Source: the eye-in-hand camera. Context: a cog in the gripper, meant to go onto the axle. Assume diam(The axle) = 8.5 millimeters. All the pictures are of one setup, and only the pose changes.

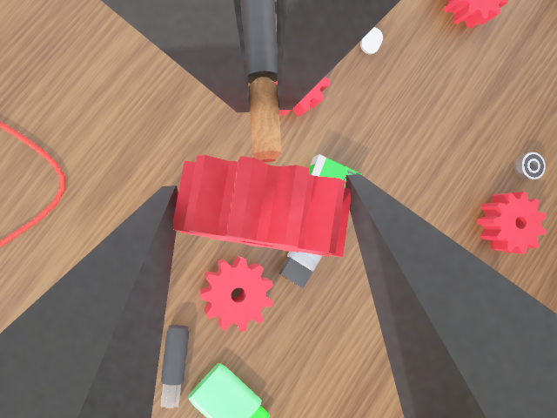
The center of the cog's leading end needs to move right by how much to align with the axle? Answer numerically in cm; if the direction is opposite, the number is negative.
0.0
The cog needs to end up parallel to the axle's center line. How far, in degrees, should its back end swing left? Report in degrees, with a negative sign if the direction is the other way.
-12.6
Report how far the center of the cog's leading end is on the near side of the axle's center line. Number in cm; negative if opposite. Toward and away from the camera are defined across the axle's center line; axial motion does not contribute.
0.1
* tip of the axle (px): [267, 160]

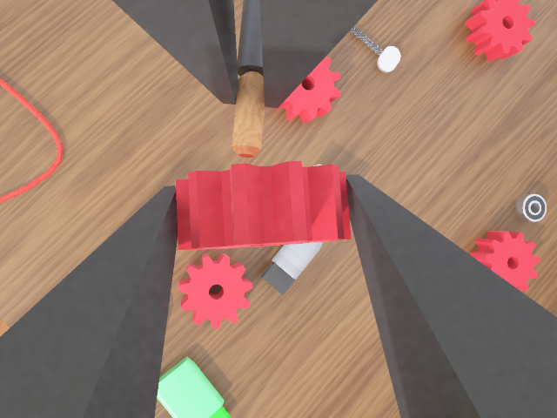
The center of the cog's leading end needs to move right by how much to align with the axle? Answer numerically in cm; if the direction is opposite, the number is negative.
-0.5
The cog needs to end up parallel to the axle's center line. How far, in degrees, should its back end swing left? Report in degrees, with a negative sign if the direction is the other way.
8.6
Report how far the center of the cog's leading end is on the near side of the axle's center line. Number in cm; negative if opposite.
0.0
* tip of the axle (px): [245, 155]

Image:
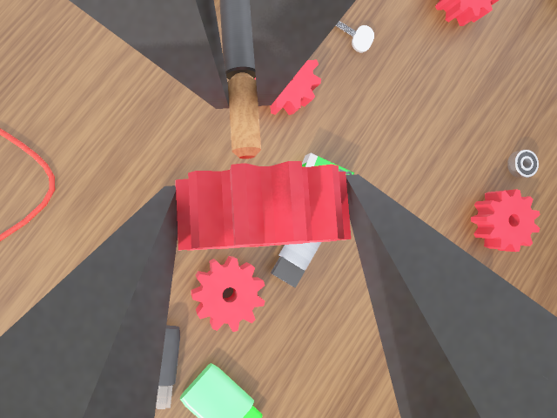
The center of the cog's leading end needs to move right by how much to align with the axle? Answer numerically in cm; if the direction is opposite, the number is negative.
-0.4
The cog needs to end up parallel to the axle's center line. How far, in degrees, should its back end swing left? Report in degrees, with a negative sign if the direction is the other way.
-0.4
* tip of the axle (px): [247, 157]

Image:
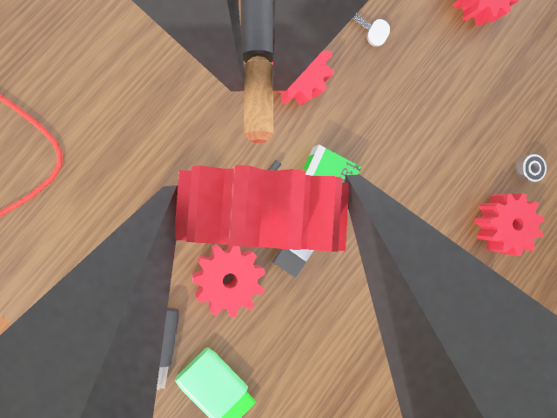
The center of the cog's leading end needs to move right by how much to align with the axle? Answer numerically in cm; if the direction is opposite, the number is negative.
-0.1
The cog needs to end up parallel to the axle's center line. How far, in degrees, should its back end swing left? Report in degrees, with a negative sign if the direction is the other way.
-4.5
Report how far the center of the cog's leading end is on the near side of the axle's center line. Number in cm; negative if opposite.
0.0
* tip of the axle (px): [259, 141]

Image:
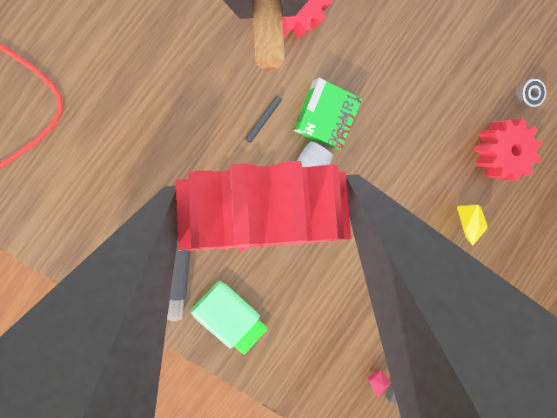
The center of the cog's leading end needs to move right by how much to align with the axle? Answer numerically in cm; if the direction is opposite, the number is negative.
0.5
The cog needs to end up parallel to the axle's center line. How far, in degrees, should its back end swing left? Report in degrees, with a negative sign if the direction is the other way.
0.4
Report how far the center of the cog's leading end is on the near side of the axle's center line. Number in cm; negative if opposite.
0.3
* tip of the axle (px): [270, 69]

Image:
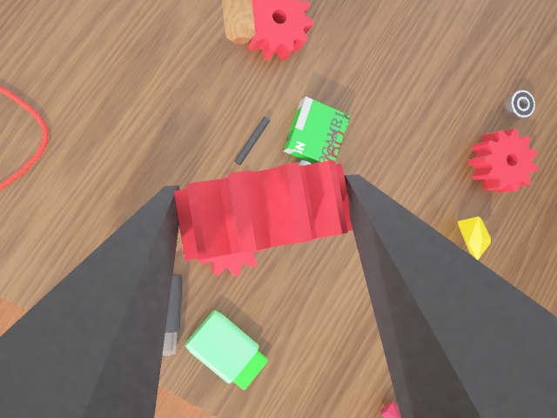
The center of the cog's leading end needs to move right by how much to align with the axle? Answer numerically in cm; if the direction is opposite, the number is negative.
-0.1
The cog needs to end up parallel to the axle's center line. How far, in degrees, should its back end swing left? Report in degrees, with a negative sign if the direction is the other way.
3.6
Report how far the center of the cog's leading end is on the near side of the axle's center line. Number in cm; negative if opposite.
-0.5
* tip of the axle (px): [241, 40]
